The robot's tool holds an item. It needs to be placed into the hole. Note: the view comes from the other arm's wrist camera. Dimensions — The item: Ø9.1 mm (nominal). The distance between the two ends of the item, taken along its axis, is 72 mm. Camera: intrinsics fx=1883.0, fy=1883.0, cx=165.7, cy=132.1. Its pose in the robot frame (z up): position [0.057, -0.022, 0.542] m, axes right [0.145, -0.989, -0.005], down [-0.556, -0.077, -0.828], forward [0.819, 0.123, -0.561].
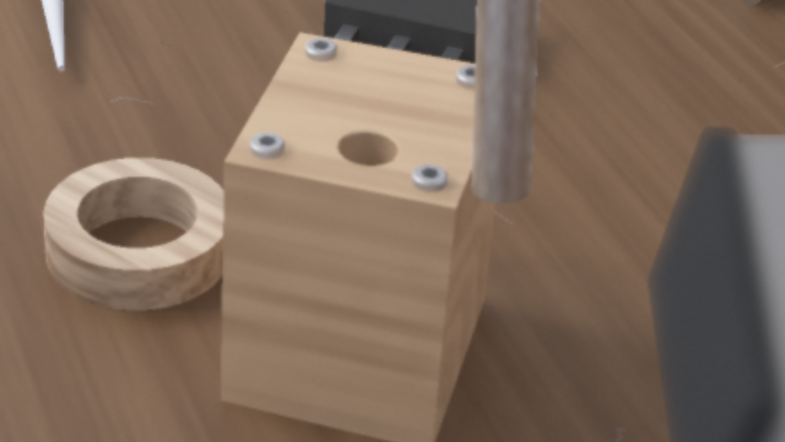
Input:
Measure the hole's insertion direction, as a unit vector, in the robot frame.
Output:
[0.00, 0.00, -1.00]

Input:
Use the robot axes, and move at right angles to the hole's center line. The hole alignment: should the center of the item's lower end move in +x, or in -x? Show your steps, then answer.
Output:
Move right ≈ -21.3 mm, along [-0.02, -1.00, 0.00]
Move away from the camera ≈ 8.9 mm, along [1.00, -0.02, 0.00]
x: -21.3 × -0.02 + 8.9 × 1.0 = 9.3 mm
So: +x

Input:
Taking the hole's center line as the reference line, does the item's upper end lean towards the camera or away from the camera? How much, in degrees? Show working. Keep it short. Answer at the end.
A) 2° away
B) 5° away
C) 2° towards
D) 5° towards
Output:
If it were straight, the item would be seen about 55° from end-on
It's seen about 60° from end-on
Its upper end leans 60 - 55 = 5° away from the camera, so its lower end points towards the camera
So: B

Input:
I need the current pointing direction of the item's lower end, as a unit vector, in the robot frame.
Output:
[-0.10, -0.06, -0.99]

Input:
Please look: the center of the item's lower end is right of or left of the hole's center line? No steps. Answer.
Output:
Right

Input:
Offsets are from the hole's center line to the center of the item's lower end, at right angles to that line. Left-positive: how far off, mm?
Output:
-21.3 mm

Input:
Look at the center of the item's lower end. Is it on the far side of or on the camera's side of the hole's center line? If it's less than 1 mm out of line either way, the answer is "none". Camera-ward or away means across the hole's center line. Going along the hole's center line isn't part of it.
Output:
Camera's side

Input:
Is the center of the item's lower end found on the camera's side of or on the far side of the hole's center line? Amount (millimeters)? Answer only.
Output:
8.9 mm to the camera's side

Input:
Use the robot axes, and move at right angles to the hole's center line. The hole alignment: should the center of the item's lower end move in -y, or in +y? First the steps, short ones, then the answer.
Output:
Move right ≈ -21.3 mm, along [-0.02, -1.00, 0.00]
Move away from the camera ≈ 8.9 mm, along [1.00, -0.02, 0.00]
y: -21.3 × -1.0 + 8.9 × -0.02 = 21.1 mm
So: +y

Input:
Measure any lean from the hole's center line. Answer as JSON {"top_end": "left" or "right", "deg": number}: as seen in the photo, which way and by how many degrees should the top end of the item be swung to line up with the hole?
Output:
{"top_end": "right", "deg": 4}
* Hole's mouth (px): [368, 147]
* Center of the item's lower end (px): [501, 188]
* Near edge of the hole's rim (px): [366, 164]
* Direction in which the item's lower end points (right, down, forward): [0.05, 0.88, 0.47]

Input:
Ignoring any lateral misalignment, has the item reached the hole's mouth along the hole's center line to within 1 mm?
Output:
Yes
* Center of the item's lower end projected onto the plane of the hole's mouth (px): [500, 192]
